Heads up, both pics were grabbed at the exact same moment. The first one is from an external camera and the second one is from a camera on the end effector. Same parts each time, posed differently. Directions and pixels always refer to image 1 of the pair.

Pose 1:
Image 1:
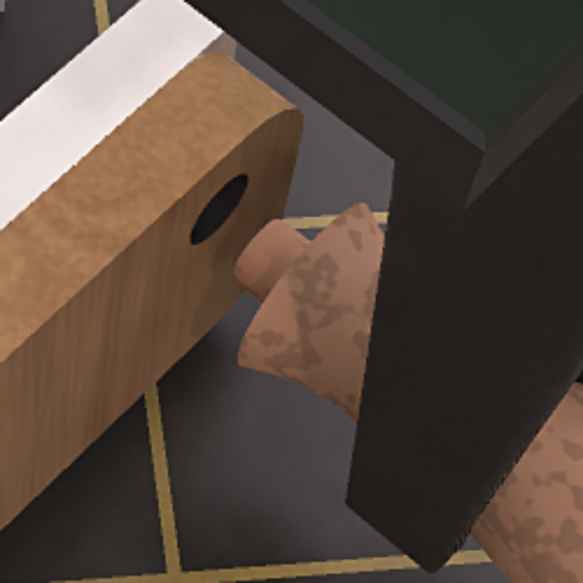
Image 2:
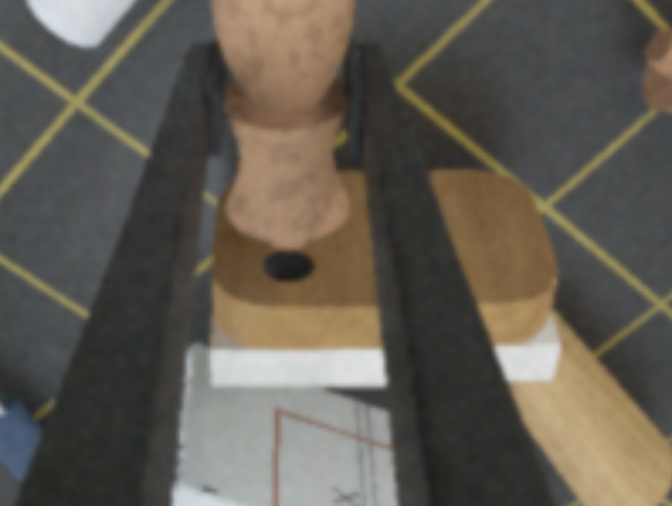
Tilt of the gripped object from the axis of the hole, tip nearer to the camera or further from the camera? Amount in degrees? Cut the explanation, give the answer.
nearer, 1°
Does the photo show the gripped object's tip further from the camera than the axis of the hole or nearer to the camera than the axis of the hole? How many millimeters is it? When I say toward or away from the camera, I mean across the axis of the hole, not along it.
further, 2 mm
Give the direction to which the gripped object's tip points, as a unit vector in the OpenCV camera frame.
[-0.74, -0.61, 0.29]

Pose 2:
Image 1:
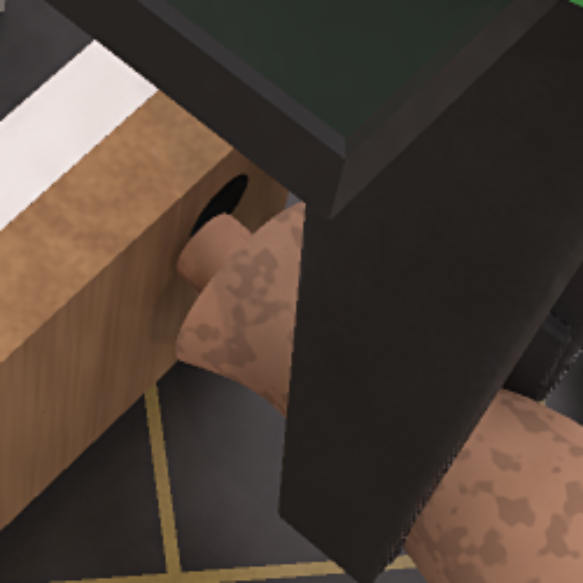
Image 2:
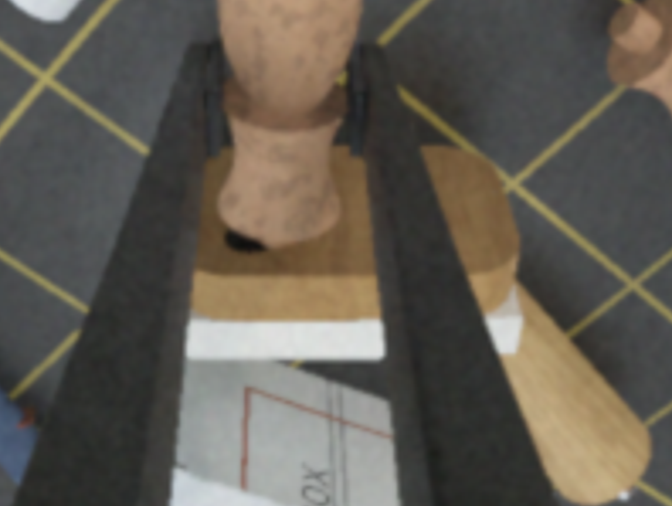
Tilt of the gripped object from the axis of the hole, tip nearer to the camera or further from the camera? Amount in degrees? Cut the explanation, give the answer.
further, 1°
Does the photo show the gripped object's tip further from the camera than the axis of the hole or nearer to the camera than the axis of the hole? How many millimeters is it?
nearer, 3 mm
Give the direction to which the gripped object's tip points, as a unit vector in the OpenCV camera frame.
[-0.69, -0.64, 0.33]

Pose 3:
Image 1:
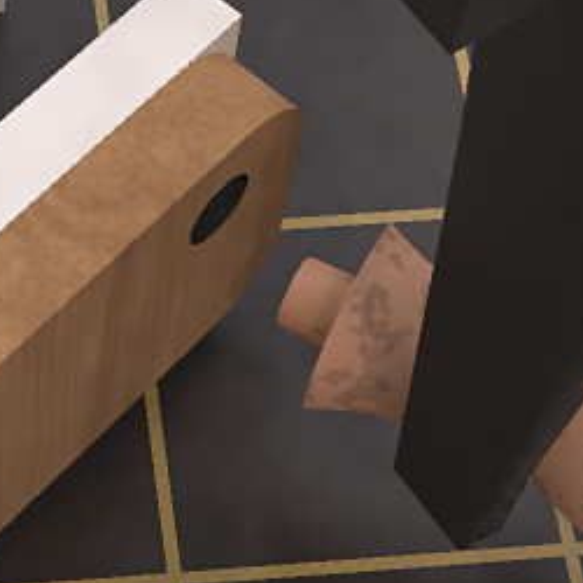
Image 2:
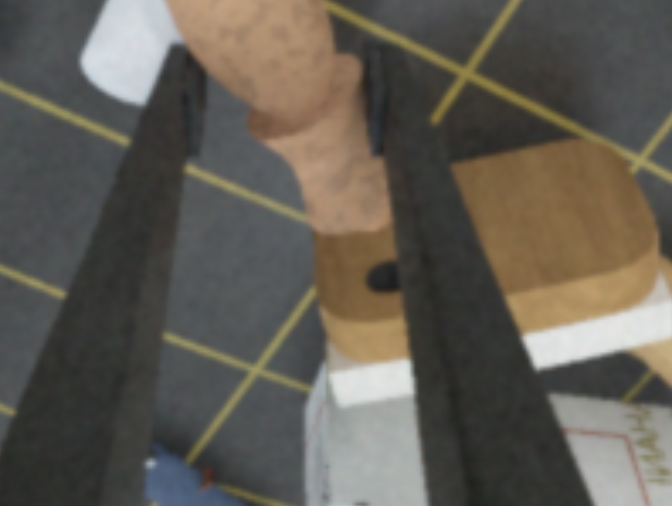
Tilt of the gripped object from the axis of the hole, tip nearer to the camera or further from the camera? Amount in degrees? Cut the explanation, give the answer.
nearer, 7°
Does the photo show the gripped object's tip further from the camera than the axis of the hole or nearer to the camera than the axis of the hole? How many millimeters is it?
further, 4 mm
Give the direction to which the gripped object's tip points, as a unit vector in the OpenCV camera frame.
[-0.88, -0.42, 0.22]

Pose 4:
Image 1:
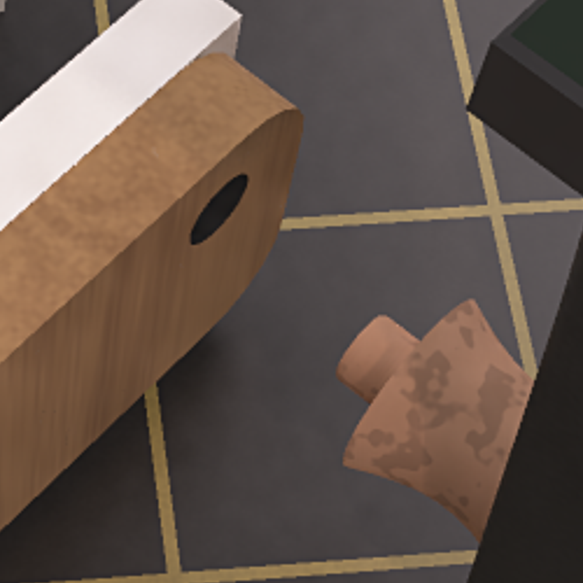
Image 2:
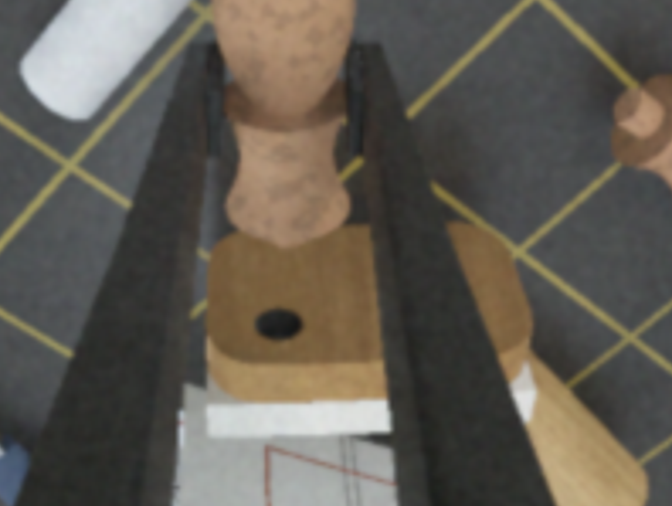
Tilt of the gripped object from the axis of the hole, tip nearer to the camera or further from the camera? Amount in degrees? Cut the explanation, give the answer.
0°
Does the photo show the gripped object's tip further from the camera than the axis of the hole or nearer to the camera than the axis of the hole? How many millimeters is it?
0 mm
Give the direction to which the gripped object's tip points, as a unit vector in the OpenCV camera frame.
[-0.74, -0.60, 0.32]

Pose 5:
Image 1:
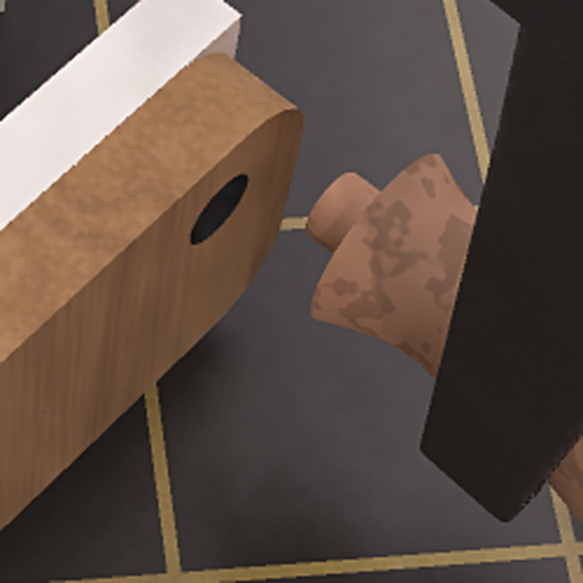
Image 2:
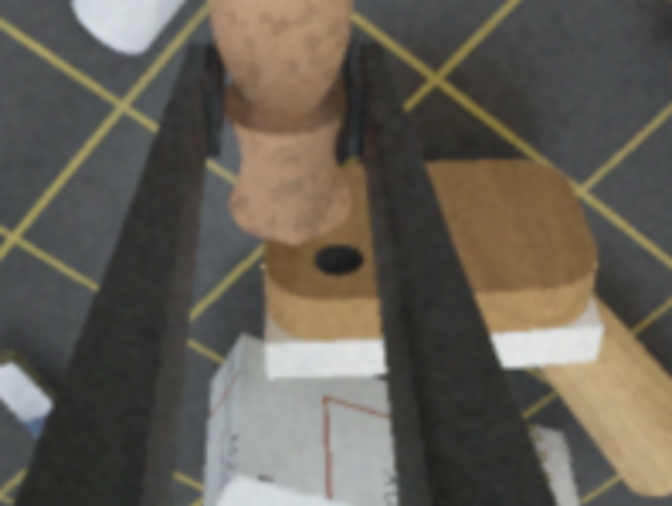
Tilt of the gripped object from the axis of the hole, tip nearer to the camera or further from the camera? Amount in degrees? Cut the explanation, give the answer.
further, 2°
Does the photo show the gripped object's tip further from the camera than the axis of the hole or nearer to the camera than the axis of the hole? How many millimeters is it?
further, 3 mm
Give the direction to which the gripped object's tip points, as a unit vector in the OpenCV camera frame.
[-0.73, -0.59, 0.35]

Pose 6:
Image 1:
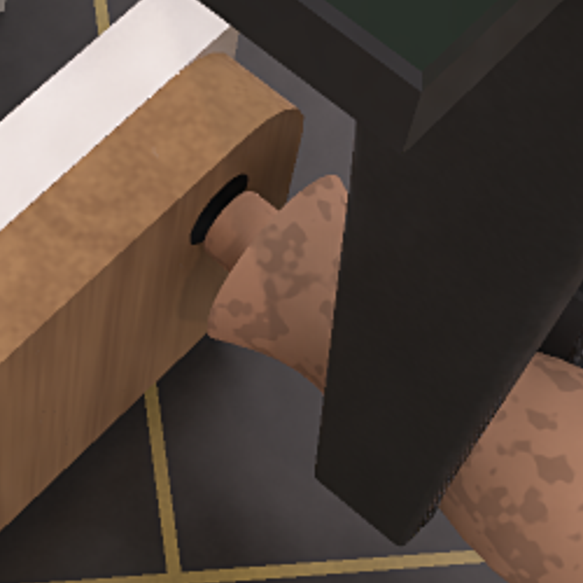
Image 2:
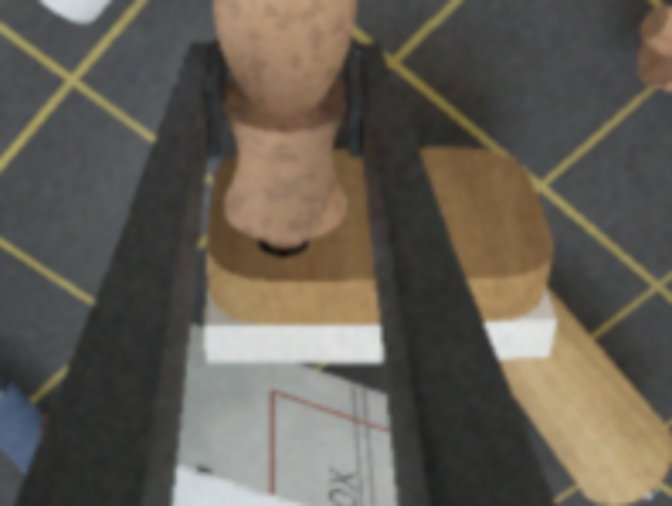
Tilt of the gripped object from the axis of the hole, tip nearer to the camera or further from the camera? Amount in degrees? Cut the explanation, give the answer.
0°
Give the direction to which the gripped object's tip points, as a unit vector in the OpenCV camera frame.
[-0.73, -0.61, 0.32]
